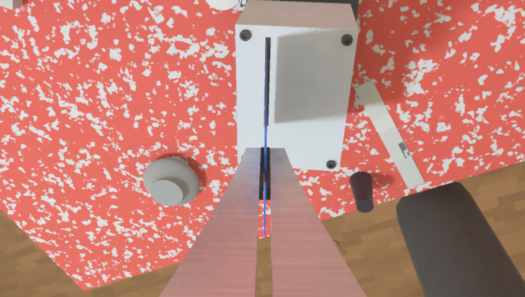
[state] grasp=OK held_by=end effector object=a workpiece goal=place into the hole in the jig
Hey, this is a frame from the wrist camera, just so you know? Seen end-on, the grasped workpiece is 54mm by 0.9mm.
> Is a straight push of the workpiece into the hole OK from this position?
Not yet. Tilt the workpiece's rear end 5° to the left, pivoting on its leading end. Then slide it straight in.
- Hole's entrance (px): (267, 84)
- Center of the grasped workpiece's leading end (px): (265, 90)
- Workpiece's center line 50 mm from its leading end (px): (265, 138)
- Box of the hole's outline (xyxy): [263, 36, 271, 126]
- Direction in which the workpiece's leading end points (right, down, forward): [0.01, -0.56, 0.83]
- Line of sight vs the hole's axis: 24°
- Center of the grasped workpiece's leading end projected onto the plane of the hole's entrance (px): (266, 84)
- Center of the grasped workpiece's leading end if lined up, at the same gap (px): (265, 90)
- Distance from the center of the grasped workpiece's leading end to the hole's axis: 0.1 mm
